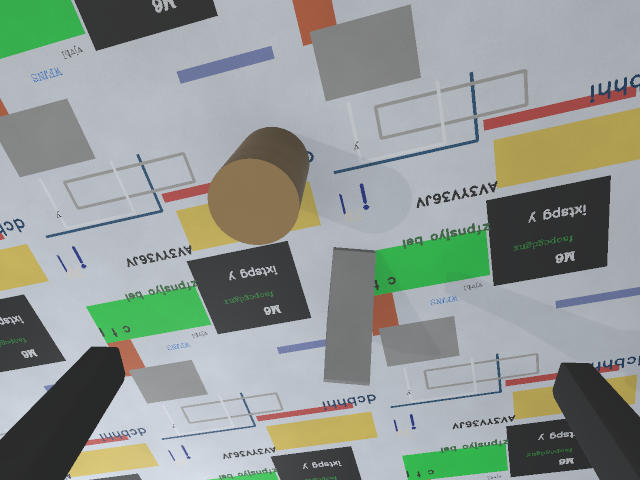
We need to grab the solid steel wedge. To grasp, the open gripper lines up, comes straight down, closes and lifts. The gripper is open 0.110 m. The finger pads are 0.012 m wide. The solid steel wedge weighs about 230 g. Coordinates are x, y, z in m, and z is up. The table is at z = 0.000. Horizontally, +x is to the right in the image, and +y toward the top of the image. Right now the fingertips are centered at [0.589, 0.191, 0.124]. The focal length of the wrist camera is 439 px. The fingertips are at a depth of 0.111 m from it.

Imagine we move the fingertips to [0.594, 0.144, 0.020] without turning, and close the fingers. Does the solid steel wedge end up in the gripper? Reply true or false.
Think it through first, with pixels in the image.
Open fingertips: [240, 293] and [455, 299]
Their height above the table: 0.020 m
Way in: clear.
The fingers overlap it by 0.005 m from their tips.
Width at the pads: 0.022 m
Once gripped, the pads press on it head-on.
Weight: about 230 g
Center of mass: [349, 316], 0.011 m horizontally from the middle of where it's gripped
The pads can hold that.
Answer: true
